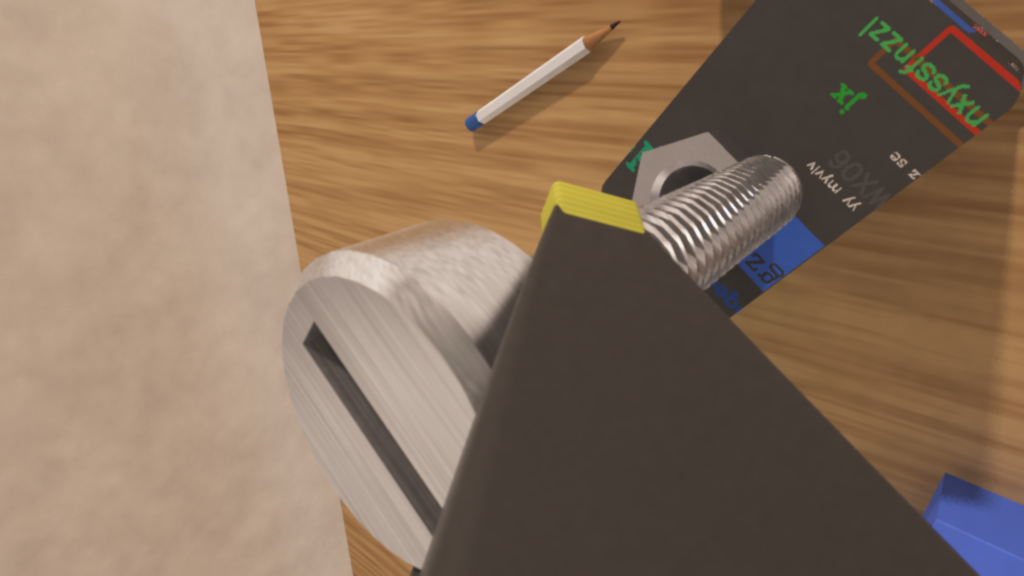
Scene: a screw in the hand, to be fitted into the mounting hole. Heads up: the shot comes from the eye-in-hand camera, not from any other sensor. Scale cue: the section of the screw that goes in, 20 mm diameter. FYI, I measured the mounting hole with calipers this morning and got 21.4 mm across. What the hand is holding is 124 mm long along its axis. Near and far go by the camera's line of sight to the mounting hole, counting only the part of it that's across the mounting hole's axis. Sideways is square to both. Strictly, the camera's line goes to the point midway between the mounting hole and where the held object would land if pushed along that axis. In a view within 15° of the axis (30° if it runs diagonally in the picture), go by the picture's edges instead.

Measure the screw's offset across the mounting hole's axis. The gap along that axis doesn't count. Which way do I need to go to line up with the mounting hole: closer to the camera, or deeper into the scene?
Deeper into the scene.
